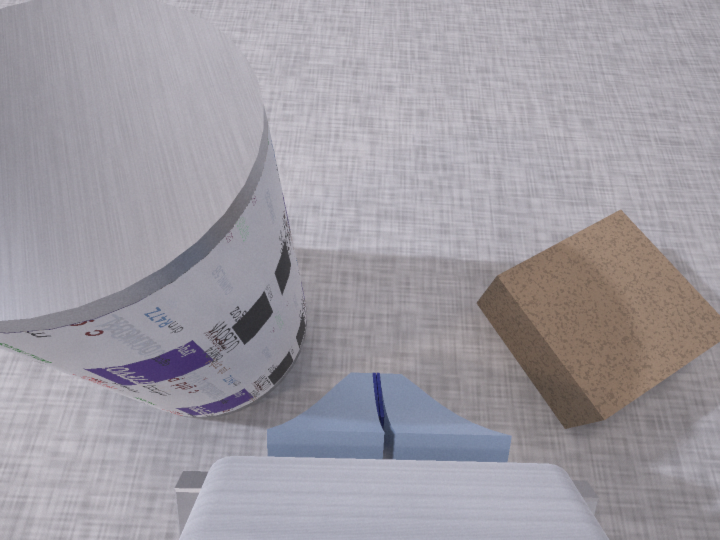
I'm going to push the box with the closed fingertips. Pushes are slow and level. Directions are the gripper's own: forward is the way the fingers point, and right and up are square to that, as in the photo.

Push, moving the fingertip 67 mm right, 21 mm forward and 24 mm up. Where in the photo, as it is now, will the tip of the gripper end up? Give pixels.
(553, 306)

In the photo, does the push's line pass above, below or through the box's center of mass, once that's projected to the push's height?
Above it

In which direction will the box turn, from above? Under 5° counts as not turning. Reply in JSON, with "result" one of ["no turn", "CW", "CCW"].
{"result": "CW"}
